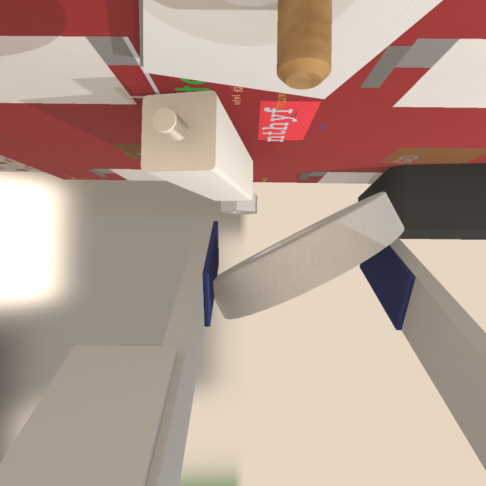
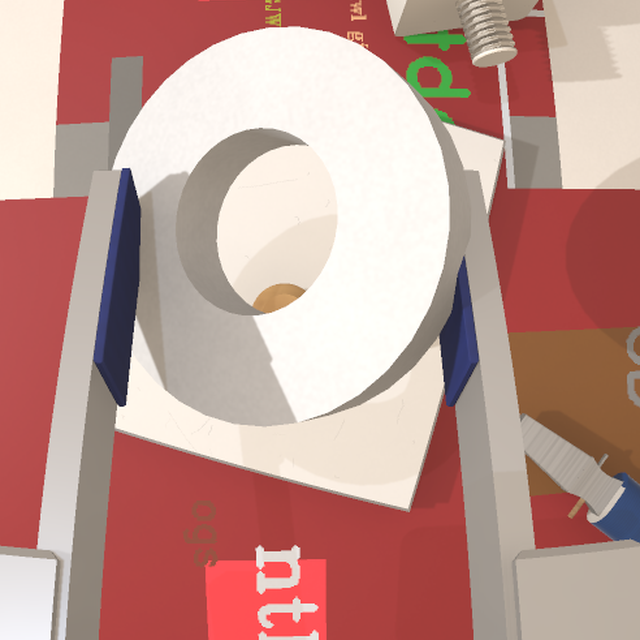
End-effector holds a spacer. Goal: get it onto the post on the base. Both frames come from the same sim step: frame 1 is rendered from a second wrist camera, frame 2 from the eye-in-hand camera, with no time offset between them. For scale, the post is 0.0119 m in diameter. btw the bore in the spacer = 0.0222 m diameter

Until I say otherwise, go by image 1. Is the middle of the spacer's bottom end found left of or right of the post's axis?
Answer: Left
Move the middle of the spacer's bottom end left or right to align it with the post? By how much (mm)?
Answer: 2 mm right
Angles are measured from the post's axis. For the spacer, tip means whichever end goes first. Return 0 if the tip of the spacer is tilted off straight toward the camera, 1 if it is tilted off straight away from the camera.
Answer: 0
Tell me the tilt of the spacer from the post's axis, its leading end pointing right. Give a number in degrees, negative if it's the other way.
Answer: -28
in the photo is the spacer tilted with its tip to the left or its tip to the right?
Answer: left
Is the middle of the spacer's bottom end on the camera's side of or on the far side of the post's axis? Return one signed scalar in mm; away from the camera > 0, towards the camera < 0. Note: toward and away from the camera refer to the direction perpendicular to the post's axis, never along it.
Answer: 10
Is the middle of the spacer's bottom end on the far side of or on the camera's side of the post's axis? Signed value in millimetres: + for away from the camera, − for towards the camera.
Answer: 10
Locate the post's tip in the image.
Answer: (303, 81)
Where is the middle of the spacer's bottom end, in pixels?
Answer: (291, 237)
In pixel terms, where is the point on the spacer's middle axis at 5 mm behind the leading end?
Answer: (301, 255)
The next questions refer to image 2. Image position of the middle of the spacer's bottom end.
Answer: (288, 230)
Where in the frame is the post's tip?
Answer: (284, 316)
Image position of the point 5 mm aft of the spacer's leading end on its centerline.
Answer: (269, 225)
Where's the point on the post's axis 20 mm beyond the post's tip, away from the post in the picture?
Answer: (284, 314)
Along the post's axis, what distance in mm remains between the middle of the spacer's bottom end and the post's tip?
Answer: 34 mm
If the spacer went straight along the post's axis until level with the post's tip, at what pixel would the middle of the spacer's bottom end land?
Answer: (288, 256)
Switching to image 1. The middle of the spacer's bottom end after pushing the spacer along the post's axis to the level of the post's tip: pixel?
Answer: (293, 101)
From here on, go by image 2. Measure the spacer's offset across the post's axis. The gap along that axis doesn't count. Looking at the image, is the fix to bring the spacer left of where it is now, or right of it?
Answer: The fix is to bring it left.
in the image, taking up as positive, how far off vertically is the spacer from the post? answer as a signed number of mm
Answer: +10 mm
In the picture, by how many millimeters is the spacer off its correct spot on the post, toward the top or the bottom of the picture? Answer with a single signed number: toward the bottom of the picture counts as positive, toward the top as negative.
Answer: -10 mm
